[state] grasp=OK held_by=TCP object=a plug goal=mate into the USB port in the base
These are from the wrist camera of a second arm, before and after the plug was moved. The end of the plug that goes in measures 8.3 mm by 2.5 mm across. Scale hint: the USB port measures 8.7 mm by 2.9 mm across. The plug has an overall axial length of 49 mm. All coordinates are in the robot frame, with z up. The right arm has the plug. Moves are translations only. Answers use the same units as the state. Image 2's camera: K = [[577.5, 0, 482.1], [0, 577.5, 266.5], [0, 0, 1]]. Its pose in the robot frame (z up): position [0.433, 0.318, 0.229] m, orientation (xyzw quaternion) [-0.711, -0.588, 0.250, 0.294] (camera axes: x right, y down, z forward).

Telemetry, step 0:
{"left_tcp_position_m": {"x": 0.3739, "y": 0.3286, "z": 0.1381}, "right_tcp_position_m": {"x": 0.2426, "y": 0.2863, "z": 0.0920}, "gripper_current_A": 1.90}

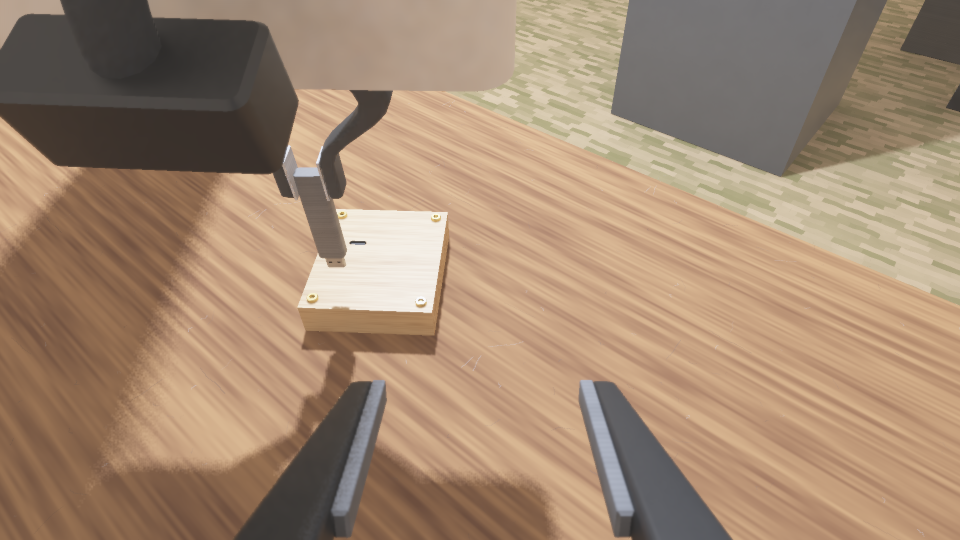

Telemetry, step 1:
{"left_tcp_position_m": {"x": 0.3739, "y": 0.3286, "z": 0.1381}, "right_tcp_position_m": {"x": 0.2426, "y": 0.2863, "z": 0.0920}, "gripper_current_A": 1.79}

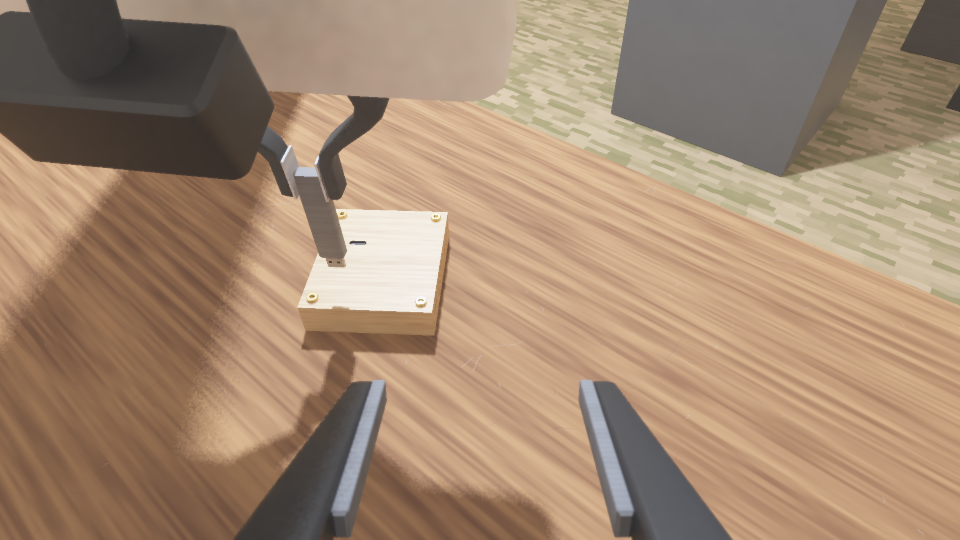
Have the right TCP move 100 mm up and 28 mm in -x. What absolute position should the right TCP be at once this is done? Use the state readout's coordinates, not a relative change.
{"x": 0.2146, "y": 0.2863, "z": 0.1920}
